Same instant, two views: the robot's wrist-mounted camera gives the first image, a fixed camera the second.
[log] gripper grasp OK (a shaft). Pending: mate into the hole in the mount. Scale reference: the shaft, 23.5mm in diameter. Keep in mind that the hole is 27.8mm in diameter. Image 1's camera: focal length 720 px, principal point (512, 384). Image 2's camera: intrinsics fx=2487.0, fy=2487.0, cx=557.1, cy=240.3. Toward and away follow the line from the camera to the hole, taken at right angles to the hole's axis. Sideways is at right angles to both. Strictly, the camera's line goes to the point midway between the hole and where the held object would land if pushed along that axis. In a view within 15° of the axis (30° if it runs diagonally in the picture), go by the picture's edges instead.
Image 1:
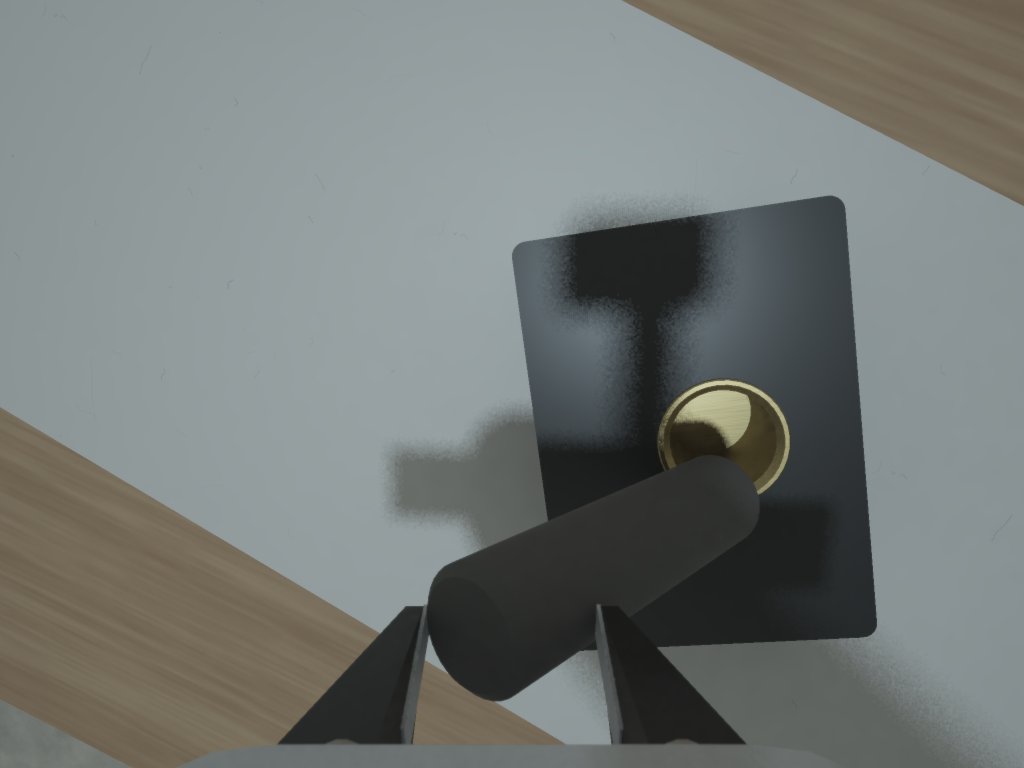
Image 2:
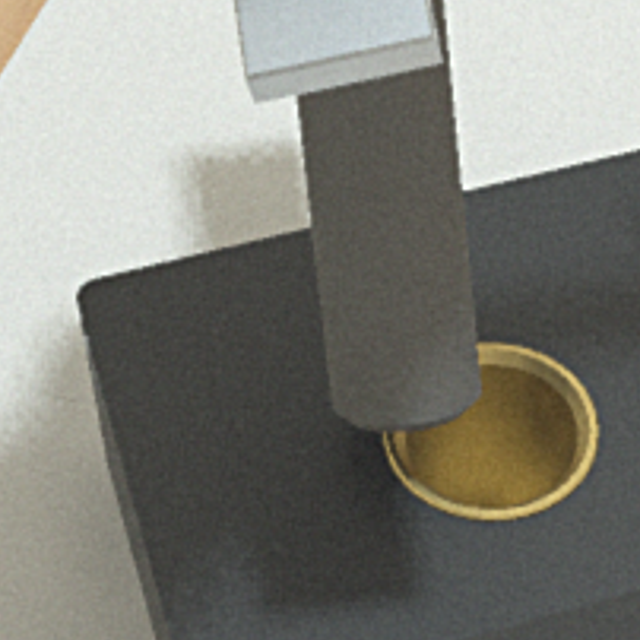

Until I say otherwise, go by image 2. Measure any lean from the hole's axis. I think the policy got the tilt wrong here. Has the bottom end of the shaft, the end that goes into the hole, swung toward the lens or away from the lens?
toward
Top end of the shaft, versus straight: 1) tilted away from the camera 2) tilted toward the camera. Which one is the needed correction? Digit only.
2
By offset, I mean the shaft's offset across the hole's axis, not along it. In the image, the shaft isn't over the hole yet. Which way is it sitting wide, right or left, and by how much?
Left, 13.2 mm
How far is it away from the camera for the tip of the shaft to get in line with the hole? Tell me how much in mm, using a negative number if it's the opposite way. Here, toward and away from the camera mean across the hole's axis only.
0.7
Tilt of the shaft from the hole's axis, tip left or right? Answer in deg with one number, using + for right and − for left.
5.2
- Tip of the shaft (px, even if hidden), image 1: (718, 498)
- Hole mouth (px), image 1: (723, 443)
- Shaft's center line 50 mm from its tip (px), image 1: (613, 555)
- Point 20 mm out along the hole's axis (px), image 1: (734, 462)
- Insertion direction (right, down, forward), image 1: [0.16, -0.15, 0.98]
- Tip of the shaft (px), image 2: (408, 407)
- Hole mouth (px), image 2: (491, 427)
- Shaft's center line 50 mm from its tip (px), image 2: (375, 102)
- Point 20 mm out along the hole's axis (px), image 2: (493, 352)
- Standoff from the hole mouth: 6.5 mm
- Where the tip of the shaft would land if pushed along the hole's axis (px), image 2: (408, 431)
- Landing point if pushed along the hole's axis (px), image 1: (715, 490)
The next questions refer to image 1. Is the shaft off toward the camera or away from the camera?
away from the camera
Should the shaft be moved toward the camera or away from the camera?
toward the camera
